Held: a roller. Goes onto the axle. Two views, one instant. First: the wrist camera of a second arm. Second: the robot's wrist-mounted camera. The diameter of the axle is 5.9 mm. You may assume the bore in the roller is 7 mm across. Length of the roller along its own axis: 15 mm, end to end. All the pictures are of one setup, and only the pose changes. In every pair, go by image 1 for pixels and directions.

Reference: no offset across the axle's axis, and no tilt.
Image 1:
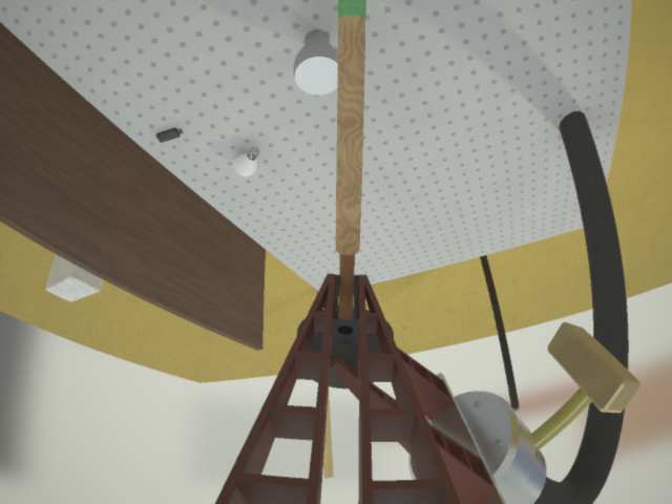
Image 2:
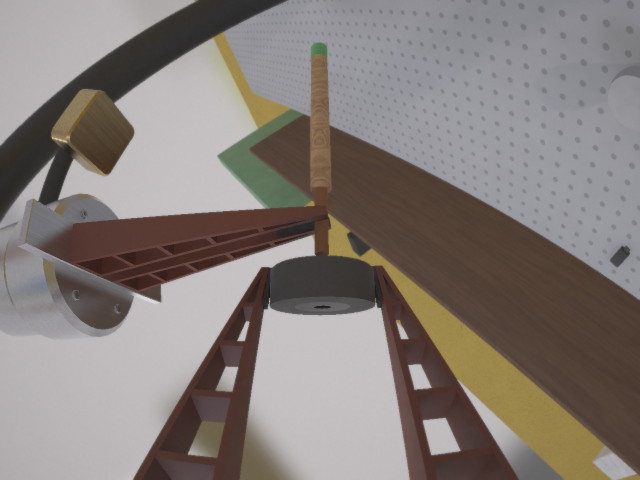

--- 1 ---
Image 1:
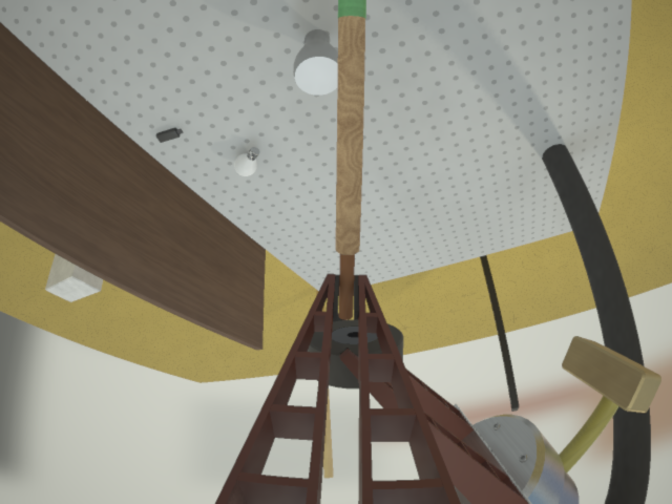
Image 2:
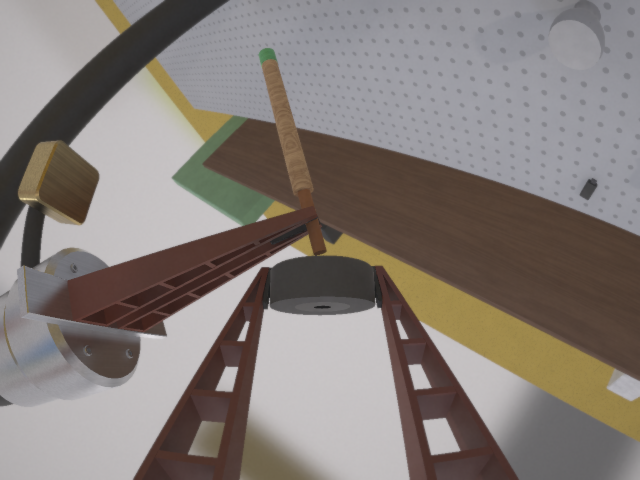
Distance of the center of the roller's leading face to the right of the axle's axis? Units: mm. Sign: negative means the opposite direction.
4
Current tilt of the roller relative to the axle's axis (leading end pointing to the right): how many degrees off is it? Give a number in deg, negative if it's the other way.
-3
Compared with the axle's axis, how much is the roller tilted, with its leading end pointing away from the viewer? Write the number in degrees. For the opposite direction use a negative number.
14
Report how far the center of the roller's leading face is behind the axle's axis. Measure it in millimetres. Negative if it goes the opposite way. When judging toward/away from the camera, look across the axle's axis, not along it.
-1
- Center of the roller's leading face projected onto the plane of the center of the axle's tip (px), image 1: (355,317)
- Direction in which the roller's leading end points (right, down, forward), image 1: [-0.03, -0.99, -0.15]
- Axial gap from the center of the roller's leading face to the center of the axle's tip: 9 mm

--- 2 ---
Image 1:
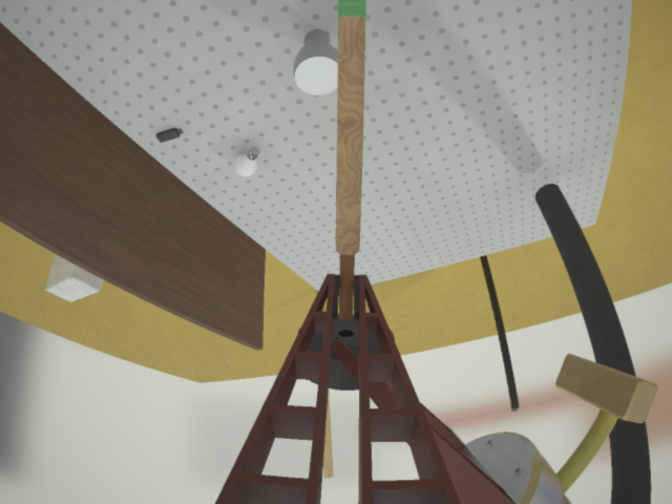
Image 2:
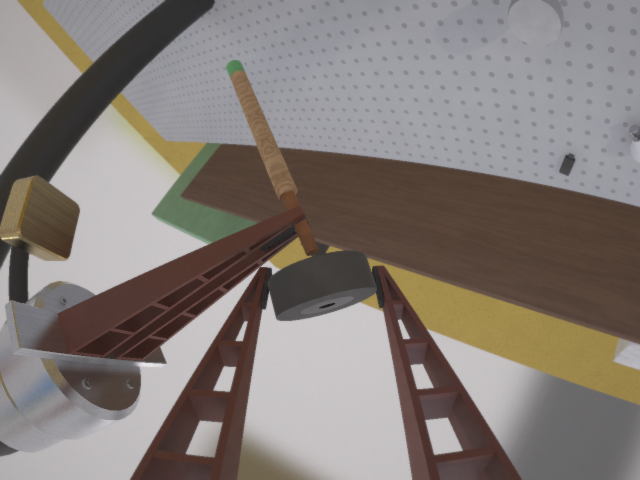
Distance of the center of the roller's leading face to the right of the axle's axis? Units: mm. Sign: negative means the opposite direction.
0
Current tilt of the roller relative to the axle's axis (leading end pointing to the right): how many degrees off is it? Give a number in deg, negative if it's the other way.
1
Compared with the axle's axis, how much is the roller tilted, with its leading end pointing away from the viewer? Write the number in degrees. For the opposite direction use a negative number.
7
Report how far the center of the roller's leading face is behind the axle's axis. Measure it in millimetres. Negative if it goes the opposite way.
-1
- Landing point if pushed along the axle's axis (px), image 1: (346,317)
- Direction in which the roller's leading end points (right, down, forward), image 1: [0.03, -0.96, -0.27]
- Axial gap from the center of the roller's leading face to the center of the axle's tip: 8 mm
